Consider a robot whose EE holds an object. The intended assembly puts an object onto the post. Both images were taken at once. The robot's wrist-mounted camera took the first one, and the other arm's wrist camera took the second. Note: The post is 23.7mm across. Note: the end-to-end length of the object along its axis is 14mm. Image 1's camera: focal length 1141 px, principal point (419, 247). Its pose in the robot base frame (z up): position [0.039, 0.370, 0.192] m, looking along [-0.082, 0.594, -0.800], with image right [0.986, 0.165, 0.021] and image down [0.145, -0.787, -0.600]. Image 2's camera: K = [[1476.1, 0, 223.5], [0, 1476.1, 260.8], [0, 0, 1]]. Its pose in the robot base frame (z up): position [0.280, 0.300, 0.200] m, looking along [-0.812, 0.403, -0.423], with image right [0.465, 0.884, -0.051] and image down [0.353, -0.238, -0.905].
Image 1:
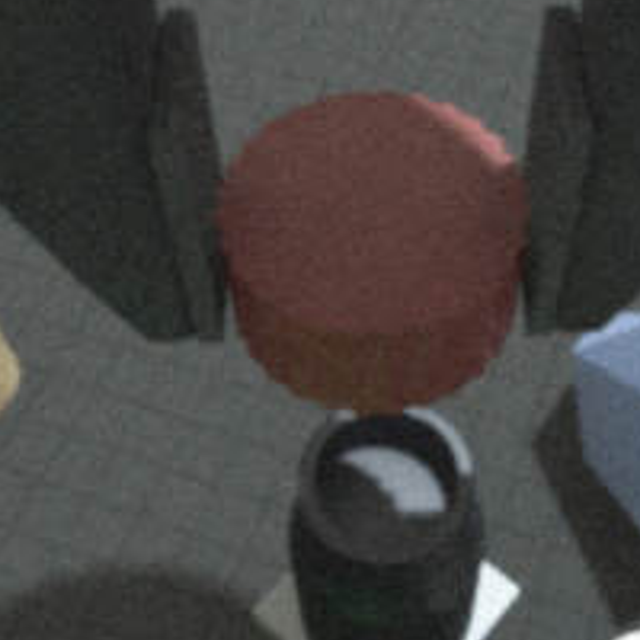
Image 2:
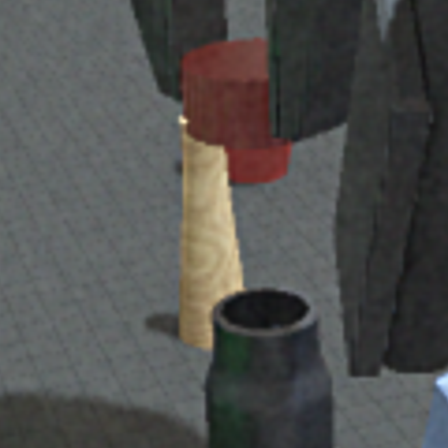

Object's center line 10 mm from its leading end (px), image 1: (374, 230)
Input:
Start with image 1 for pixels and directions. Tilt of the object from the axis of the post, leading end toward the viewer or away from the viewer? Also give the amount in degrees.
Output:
0.0 degrees
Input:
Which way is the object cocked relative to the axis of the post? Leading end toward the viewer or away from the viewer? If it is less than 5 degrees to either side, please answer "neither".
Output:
neither
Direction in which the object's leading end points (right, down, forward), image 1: [-0.02, 0.60, 0.80]
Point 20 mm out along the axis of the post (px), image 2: (261, 226)
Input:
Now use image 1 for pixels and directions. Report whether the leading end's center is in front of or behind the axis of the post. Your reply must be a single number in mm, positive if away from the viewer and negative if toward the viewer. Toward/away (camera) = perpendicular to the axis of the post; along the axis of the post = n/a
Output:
0.3
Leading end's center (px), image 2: (254, 124)
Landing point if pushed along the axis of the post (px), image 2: (262, 307)
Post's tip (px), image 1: (386, 475)
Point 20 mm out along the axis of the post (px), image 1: (386, 400)
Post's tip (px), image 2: (265, 309)
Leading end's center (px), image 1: (375, 290)
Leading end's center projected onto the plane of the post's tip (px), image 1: (378, 473)
